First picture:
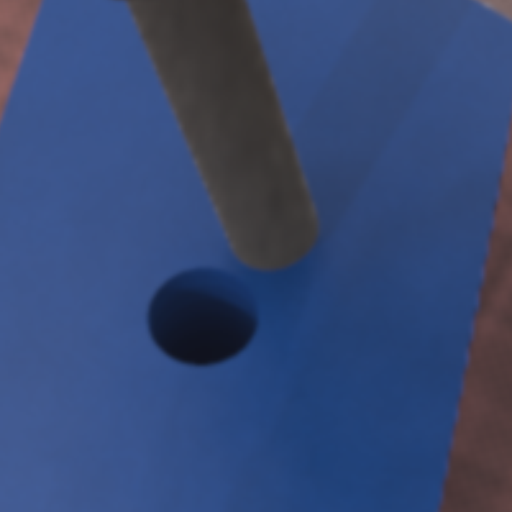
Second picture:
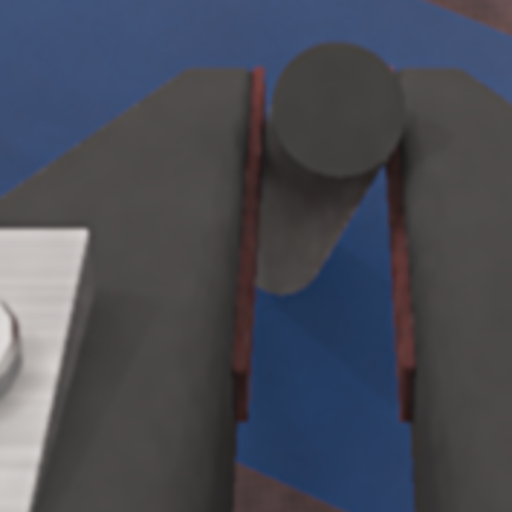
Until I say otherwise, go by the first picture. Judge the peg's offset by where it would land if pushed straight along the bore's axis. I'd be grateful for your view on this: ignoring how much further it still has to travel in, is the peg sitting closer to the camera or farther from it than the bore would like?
farther
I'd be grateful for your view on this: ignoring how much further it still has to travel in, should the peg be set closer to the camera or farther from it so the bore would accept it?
closer
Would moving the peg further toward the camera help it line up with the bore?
Yes
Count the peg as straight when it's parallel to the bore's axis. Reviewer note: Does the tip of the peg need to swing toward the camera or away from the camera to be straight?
The tip needs to swing 3.5° away from the camera.
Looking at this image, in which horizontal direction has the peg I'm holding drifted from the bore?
To the right.
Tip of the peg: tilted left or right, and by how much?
Right by 9.7°
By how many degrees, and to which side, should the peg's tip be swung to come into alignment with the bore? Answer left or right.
9.7 degrees, left
